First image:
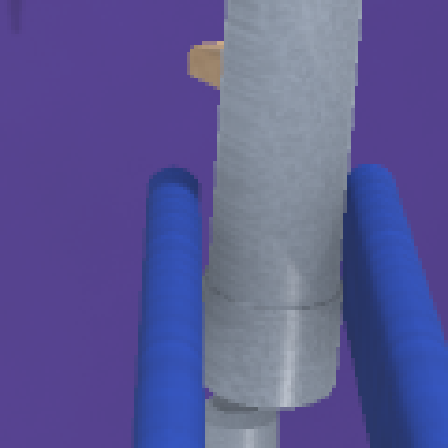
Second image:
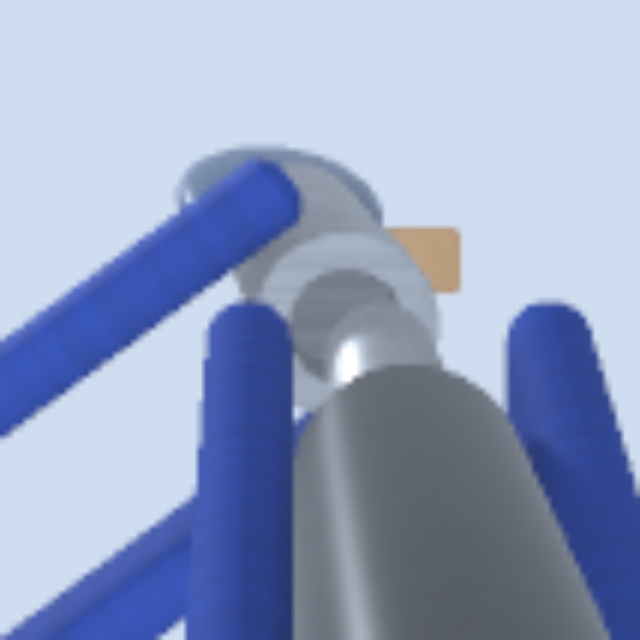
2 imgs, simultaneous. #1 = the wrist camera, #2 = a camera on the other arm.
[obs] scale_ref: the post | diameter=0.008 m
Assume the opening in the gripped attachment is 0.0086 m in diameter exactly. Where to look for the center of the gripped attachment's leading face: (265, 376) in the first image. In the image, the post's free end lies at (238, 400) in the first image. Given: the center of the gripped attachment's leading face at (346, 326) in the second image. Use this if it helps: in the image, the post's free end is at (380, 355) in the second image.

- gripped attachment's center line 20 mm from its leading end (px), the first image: (280, 187)
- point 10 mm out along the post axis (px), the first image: (237, 306)
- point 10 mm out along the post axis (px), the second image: (375, 334)
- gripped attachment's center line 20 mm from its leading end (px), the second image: (321, 281)
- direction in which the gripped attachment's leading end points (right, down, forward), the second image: [0.08, 0.05, -1.00]
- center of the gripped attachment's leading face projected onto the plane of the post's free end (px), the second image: (347, 332)
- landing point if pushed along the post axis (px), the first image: (266, 404)
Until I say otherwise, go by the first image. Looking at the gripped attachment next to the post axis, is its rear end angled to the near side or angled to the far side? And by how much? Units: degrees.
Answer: 2° to the near side
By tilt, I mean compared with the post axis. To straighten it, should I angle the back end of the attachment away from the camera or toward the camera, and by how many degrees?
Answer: Away from the camera, 2 degrees
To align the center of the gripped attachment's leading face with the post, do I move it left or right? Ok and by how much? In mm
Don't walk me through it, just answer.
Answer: 2.8 mm left
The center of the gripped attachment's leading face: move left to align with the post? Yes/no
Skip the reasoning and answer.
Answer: yes
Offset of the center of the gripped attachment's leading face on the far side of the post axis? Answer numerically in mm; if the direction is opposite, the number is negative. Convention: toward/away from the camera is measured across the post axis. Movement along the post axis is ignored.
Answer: -0.9
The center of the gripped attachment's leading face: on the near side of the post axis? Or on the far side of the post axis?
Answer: near side
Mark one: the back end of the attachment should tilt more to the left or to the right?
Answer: left
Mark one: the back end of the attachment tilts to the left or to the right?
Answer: right
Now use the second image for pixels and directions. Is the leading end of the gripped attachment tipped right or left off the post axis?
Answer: right
